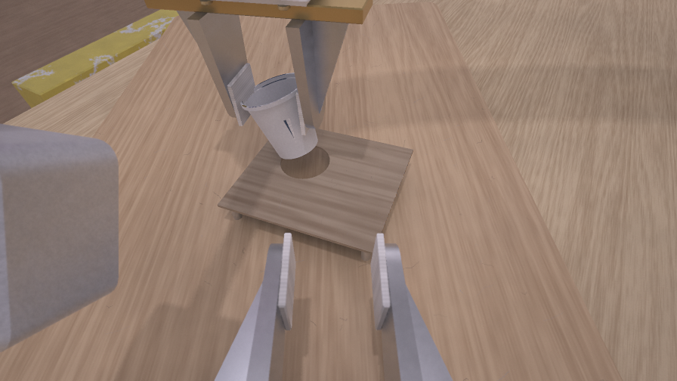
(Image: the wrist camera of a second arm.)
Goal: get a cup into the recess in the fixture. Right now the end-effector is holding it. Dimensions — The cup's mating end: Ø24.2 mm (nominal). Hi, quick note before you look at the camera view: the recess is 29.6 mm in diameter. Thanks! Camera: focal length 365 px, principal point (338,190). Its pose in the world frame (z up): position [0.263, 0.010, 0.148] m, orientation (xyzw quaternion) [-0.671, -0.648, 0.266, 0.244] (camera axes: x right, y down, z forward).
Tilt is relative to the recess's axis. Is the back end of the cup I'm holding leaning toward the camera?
No.
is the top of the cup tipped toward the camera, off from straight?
no
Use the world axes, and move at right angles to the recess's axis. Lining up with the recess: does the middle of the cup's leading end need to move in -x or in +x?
+x
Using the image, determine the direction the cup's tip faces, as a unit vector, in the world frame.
[0.15, 0.26, -0.95]
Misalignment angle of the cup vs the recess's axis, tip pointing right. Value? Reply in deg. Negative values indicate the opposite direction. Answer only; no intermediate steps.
14
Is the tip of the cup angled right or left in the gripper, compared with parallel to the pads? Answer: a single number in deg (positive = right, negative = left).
17
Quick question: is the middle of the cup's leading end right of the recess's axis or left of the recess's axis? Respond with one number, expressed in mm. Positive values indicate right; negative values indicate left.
-2.8
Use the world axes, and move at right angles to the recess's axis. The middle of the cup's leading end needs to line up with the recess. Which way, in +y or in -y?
+y
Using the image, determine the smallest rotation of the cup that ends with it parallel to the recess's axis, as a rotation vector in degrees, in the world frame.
[-15, 9, 0]
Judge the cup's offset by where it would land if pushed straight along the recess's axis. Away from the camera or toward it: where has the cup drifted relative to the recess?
Away from it
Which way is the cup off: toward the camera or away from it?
Away from the camera, 2.0 mm.
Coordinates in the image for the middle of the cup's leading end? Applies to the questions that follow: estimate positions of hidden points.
(298,146)
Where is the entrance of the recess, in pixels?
(305,161)
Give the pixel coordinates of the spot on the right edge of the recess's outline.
(329,157)
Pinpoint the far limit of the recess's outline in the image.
(302,145)
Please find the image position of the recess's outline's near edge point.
(307,178)
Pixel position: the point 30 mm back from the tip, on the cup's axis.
(277,100)
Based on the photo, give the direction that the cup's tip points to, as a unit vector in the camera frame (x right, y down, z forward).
[0.30, 0.74, 0.60]
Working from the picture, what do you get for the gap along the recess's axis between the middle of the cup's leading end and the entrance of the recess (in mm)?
10.3 mm
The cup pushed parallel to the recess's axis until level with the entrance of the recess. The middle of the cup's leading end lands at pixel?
(300,159)
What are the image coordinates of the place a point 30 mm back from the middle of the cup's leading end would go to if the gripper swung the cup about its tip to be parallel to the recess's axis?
(290,102)
